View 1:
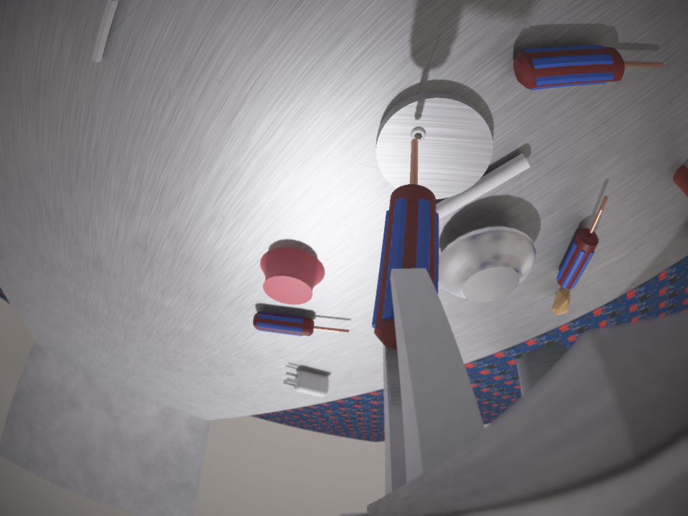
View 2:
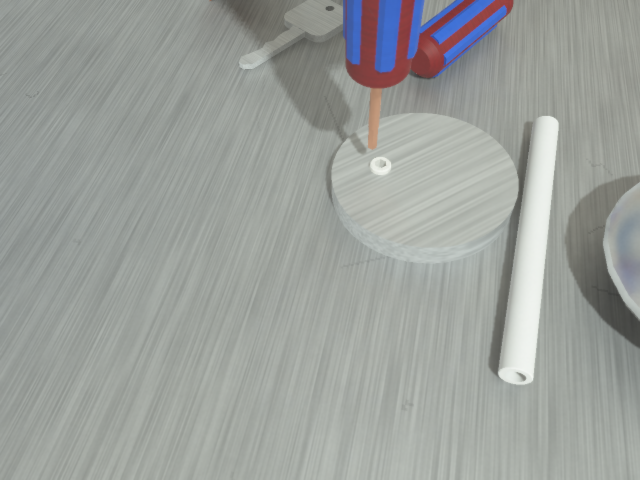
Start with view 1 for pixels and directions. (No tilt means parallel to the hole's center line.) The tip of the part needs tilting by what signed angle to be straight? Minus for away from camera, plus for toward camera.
-7°
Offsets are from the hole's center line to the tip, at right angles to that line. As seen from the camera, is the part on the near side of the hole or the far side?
near
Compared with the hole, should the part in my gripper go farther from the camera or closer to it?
It should go farther from the camera.
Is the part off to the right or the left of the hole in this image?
The left
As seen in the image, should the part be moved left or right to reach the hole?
Right
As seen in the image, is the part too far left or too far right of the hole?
Too far left
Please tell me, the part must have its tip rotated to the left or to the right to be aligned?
To the left.
